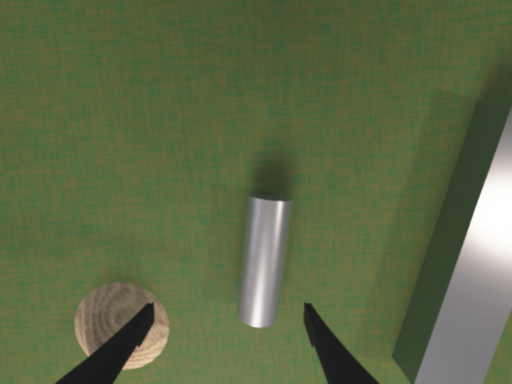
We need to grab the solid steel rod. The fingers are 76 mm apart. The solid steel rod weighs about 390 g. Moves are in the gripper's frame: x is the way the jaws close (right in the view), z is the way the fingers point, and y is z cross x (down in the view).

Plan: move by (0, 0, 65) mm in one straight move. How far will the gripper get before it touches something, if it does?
About 57 mm

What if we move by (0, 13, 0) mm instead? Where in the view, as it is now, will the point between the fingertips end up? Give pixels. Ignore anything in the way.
(229, 336)
